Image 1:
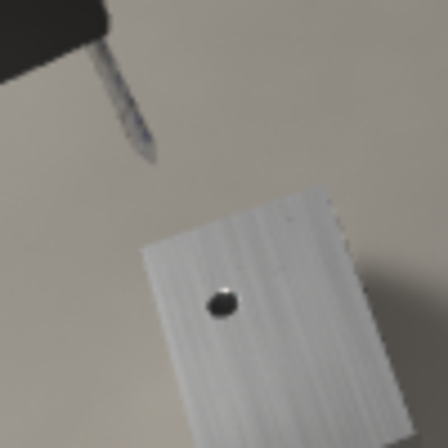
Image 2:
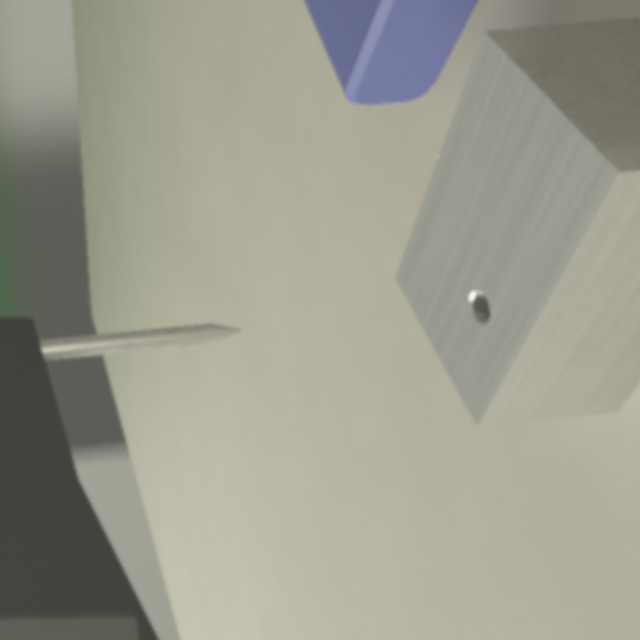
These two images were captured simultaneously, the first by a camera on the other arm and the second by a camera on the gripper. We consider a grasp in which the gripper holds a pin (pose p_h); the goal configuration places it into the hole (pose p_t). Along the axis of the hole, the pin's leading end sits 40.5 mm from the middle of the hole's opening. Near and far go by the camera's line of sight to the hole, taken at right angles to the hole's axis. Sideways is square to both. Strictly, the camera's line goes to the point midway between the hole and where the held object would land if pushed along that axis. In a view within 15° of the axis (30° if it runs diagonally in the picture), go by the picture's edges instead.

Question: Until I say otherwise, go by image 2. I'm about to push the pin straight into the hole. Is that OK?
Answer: Yes. It's lined up and straight, so slide it straight in.
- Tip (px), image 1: [153, 164]
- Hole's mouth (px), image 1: [223, 304]
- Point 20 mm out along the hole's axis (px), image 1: [190, 236]
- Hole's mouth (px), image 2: [479, 308]
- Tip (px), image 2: [240, 330]
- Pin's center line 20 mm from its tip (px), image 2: [119, 342]
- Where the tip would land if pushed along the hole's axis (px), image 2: [481, 305]
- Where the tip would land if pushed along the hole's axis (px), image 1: [223, 307]
